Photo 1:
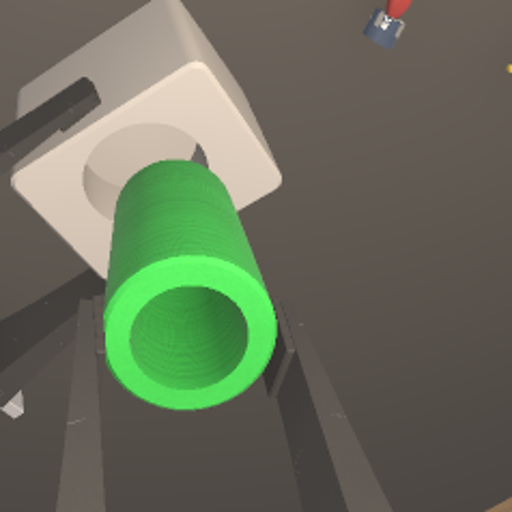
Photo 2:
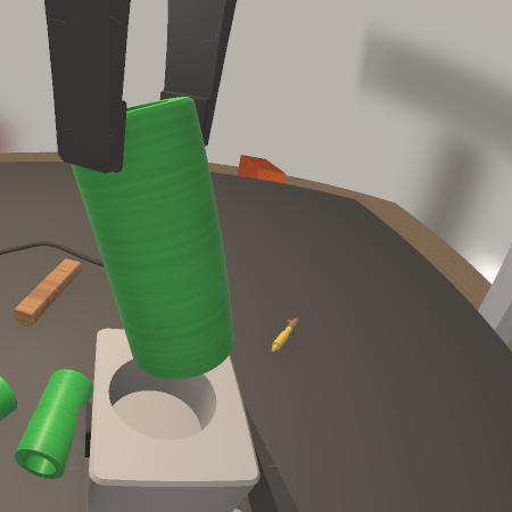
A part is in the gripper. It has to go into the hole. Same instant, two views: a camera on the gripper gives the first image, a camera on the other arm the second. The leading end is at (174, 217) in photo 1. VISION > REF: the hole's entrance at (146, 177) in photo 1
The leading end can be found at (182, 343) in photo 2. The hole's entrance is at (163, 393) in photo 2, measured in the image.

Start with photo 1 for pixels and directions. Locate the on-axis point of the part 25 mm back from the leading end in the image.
(178, 247)
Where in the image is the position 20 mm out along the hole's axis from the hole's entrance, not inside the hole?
(153, 215)
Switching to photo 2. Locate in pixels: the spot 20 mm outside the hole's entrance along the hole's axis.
(173, 355)
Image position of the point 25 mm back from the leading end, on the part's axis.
(169, 279)
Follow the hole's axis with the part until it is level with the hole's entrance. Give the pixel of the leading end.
(171, 383)
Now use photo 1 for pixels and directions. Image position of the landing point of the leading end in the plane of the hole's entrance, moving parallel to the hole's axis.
(165, 176)
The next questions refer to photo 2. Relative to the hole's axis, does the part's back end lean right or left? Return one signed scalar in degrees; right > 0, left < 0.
-20
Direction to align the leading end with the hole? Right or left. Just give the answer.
Left
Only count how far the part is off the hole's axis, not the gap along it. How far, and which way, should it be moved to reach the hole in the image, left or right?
2 mm left
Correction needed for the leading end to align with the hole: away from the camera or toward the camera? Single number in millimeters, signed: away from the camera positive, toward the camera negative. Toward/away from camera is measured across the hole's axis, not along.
-6
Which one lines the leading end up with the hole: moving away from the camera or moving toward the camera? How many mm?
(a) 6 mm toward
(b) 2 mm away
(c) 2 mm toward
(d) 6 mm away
a
